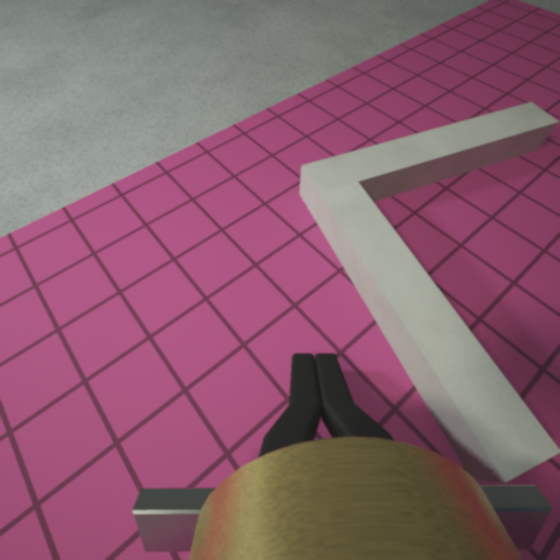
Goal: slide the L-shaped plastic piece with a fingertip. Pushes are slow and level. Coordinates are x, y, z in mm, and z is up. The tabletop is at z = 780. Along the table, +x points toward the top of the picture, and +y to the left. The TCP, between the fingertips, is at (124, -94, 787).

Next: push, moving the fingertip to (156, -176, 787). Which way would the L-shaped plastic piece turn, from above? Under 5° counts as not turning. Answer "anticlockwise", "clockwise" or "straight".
anticlockwise
